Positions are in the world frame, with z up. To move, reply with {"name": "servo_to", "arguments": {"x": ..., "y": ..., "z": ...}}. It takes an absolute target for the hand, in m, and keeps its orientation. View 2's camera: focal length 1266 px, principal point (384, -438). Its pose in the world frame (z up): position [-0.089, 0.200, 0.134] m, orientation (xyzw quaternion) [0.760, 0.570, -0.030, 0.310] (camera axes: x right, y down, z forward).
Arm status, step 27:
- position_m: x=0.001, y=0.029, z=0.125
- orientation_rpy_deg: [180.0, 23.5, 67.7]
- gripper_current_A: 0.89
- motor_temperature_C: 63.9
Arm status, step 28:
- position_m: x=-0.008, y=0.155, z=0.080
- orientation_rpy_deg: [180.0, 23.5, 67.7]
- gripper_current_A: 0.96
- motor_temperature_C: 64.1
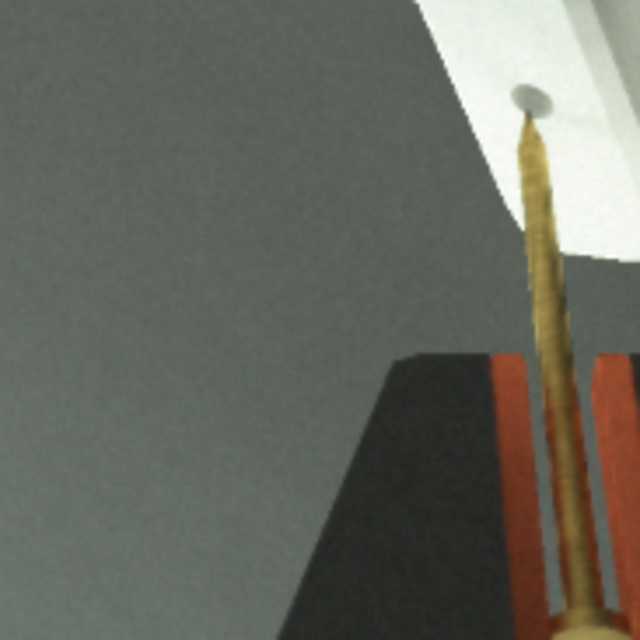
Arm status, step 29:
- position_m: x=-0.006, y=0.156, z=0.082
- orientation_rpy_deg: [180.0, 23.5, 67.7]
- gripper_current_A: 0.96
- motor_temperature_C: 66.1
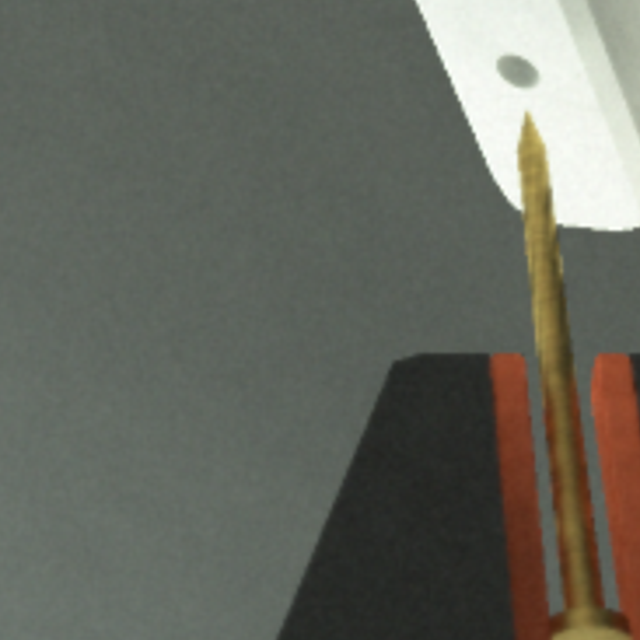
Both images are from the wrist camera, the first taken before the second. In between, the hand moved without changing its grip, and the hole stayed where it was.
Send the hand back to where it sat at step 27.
{"name": "servo_to", "arguments": {"x": 0.001, "y": 0.029, "z": 0.125}}

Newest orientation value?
[180.0, 23.5, 67.7]

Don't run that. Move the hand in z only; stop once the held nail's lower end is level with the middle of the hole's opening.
{"name": "servo_to", "arguments": {"x": -0.006, "y": 0.156, "z": 0.080}}
